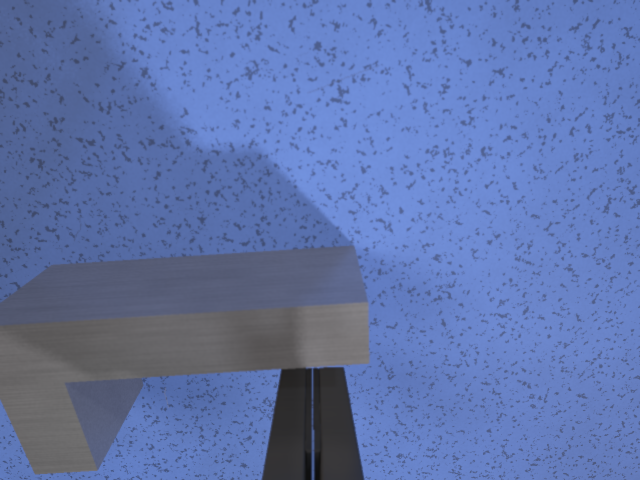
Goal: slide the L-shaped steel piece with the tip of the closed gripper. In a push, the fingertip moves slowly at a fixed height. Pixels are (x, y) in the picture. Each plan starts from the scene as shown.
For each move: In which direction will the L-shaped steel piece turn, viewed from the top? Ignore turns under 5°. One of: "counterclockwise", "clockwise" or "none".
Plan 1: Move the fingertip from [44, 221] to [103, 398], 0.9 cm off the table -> counterclockwise
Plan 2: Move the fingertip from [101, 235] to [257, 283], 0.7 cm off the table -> clockwise
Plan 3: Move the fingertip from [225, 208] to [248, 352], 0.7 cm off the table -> clockwise
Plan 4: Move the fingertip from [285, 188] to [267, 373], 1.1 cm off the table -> clockwise
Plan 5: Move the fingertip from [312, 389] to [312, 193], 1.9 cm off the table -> counterclockwise
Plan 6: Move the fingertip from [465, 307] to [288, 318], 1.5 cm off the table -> none
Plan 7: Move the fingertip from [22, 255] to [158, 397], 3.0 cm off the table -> counterclockwise
